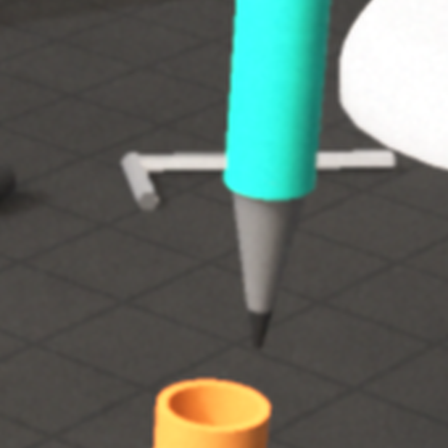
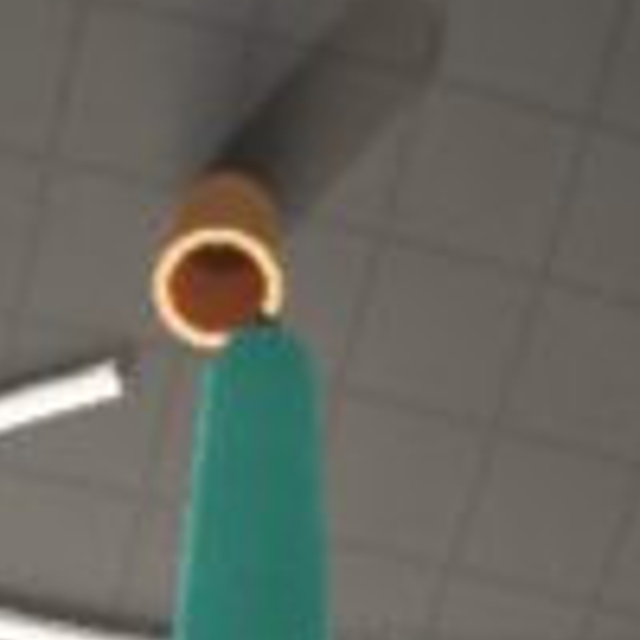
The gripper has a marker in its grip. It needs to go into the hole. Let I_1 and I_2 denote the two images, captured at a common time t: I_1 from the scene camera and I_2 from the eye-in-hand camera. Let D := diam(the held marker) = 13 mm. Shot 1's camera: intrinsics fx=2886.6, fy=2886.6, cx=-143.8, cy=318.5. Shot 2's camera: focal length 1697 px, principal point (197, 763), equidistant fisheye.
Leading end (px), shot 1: (257, 347)
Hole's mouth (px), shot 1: (213, 405)
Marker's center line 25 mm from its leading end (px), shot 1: (269, 192)
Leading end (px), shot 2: (263, 312)
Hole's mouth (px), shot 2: (217, 288)
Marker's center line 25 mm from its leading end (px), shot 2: (261, 374)
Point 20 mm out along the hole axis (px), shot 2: (212, 331)
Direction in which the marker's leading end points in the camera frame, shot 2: [0.04, -0.53, 0.85]
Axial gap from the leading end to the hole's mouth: 11.4 mm
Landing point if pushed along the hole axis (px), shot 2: (264, 289)
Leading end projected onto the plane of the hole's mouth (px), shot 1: (252, 415)
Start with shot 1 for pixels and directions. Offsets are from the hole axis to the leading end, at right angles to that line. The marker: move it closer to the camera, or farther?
Farther
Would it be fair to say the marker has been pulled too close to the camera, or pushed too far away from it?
pulled
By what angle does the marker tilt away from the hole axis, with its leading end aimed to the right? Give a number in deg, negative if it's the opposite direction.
0
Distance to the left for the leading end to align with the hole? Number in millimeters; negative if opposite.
5.9
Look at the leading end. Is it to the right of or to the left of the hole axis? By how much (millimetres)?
5.9 mm right
